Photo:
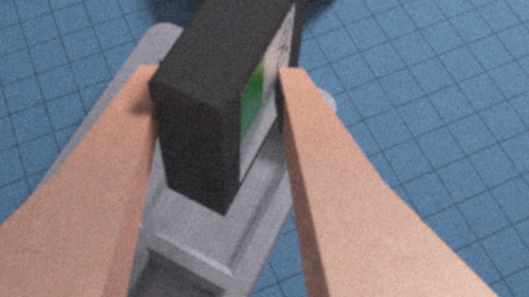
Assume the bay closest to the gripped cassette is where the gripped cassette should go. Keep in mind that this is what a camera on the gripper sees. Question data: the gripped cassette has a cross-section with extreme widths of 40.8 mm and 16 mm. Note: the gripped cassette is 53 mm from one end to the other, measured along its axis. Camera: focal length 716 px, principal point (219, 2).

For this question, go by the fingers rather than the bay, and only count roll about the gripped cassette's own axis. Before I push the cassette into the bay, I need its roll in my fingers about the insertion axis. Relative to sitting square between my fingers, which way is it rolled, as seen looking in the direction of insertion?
Clockwise
